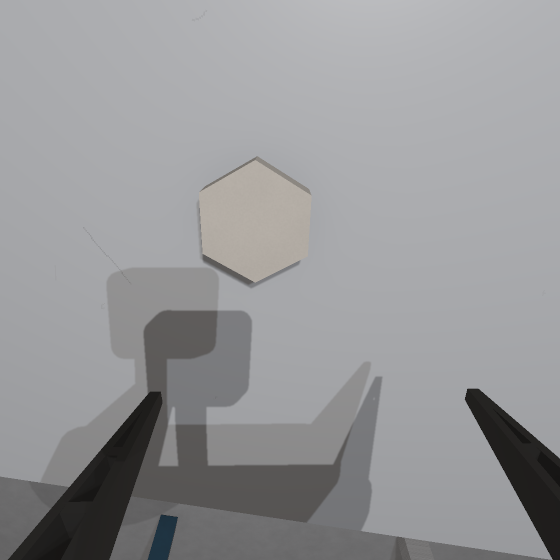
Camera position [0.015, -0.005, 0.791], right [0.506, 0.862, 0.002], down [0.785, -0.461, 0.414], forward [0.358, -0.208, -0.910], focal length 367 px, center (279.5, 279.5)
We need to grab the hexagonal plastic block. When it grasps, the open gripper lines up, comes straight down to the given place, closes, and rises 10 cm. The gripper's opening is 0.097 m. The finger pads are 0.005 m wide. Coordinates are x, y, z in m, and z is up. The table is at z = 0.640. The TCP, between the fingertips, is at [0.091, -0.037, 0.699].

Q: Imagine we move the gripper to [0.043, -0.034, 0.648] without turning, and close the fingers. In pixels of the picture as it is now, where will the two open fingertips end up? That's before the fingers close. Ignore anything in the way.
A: [129, 221] and [374, 218]

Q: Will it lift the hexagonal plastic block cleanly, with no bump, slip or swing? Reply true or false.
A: true
